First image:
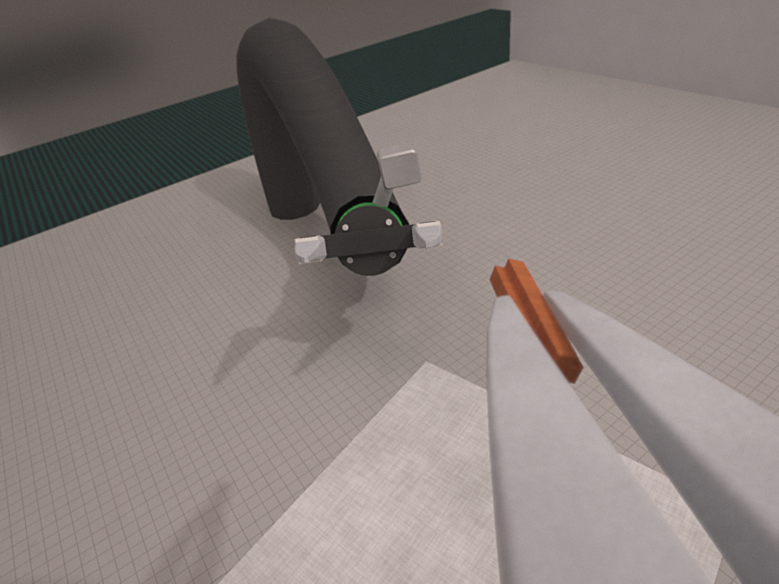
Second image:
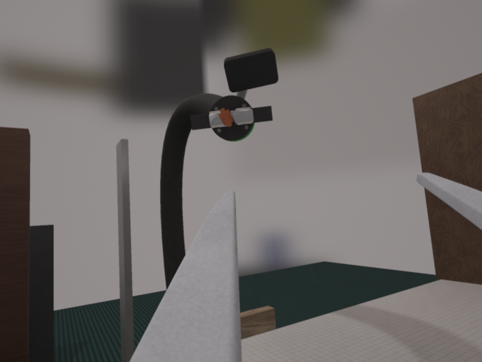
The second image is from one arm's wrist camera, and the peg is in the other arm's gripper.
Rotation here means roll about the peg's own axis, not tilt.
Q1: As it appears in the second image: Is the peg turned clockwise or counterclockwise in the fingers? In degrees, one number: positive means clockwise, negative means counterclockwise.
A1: -19
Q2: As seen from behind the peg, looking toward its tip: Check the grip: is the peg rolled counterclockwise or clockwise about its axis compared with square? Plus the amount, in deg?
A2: clockwise, 19°
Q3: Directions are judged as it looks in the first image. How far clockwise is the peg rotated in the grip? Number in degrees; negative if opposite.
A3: +19
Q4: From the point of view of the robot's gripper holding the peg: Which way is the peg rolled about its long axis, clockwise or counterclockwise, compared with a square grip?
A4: clockwise
